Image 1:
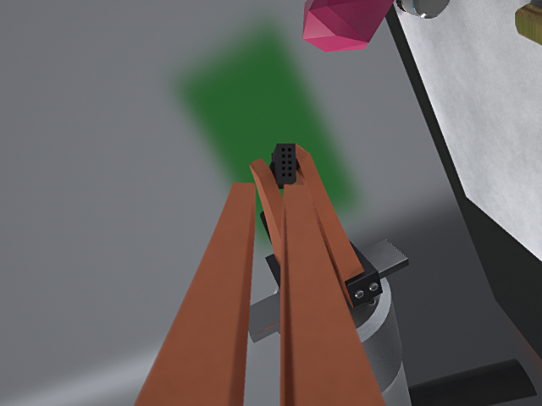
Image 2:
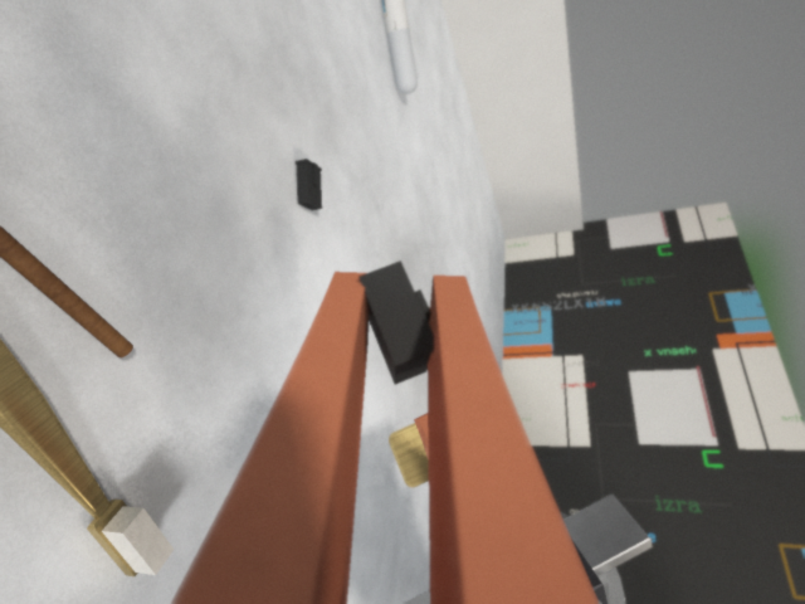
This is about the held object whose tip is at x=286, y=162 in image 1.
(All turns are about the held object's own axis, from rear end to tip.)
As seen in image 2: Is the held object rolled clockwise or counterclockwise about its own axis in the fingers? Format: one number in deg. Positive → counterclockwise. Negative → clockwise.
24
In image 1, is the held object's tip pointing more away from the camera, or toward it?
toward
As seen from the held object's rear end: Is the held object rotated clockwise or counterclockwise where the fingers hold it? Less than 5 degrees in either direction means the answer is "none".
counterclockwise
